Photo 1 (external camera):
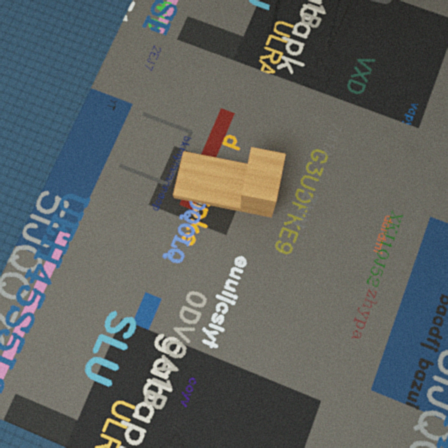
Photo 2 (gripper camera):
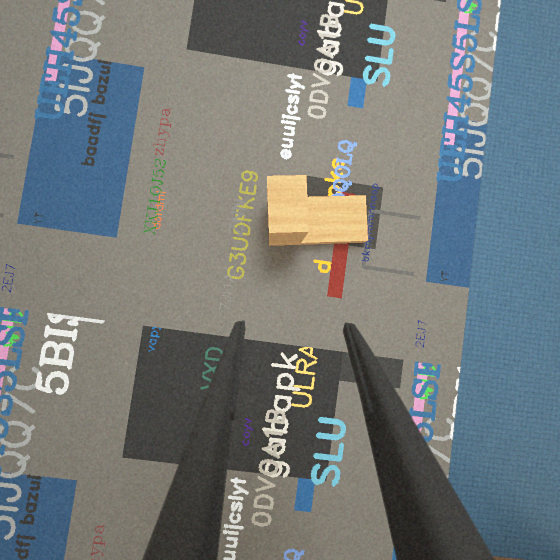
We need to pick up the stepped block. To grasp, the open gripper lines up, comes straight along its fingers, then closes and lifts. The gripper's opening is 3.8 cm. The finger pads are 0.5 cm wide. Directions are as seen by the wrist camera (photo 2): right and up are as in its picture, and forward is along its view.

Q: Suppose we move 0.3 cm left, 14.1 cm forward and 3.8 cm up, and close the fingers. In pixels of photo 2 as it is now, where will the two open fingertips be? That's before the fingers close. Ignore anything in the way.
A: (262, 257) and (303, 258)

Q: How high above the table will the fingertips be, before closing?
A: 0.4 cm

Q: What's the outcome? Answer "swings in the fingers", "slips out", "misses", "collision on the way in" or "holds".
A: misses
